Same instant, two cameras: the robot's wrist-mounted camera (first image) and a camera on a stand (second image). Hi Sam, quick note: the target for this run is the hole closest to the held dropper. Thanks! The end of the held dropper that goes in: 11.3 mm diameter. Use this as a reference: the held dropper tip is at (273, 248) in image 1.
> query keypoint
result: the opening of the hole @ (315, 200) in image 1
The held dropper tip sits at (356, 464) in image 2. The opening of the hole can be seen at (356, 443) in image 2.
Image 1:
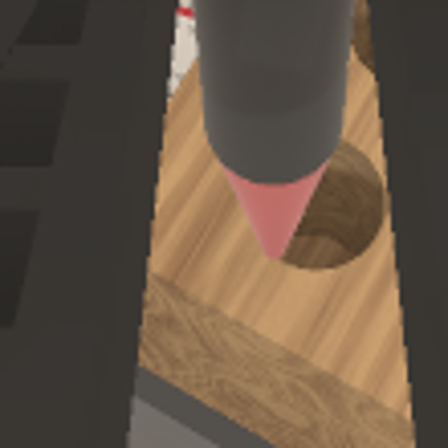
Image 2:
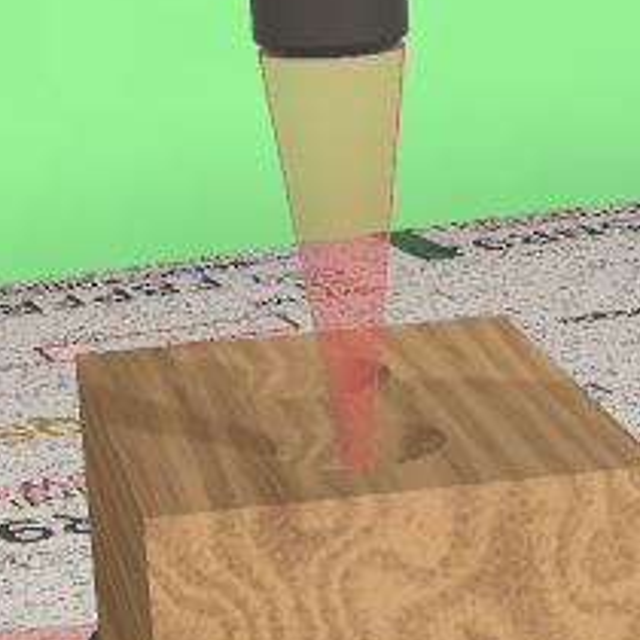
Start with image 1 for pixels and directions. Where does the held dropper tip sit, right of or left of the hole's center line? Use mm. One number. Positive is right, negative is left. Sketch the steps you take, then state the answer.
Tip at (273, 248), hole at (315, 200)
Gap along the axis ≈ 0.2 mm
Pushed straight in, it lands at (273, 249)
Its miss has a component of 39.7 px left
Scale that way ≈ 9.71 px/mm
Offset = 39.7 / 9.71 = 4.1 mm
Answer: -4.1
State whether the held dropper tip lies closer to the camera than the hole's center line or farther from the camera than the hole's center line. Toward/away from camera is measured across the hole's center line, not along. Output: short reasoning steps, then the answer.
Image 1: tip at (273, 248), hole at (315, 200)
Image 2: tip at (356, 464), hole at (356, 443)
Let g be the gap along the axis, d the offset away from image 1's camera, and s the offset to the right in image 1
s ≈ -4.1 mm
In image 1 it looks -5.0 mm out along the axis: 0.34 g + 0.94 d + 0.03 s = -5.0
In image 2 it looks -1.7 mm out along the axis: 0.96 g + 0.22 d + 0.16 s = -1.7
Solving: g = 0.1 mm, d = -5.2 mm
Answer: closer
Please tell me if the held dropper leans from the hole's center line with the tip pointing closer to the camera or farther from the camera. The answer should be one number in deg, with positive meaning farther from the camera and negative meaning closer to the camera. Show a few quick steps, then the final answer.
If it were straight, the held dropper would be seen about 18° from end-on
It's seen about 18° from end-on
Its back end leans 18 - 18 = 0°
Answer: 0
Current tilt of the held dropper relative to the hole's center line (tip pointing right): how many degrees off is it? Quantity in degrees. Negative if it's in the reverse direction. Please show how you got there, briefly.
Tip at (273, 248)
50 mm back along its center line: (273, 32)
If it were straight, that would be at (275, 36)
The difference has a component of 1.8 px left
At about 13.14 px/mm, that's 1.8 / 13.14 = 0.1 mm
Its back end leans asin(0.1 / 50) = 0° that way
Answer: 0
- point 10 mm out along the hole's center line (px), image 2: (350, 323)
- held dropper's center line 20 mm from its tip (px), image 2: (341, 214)
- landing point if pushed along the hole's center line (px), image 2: (356, 466)
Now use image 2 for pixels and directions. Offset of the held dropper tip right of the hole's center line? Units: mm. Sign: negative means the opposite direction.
-0.1
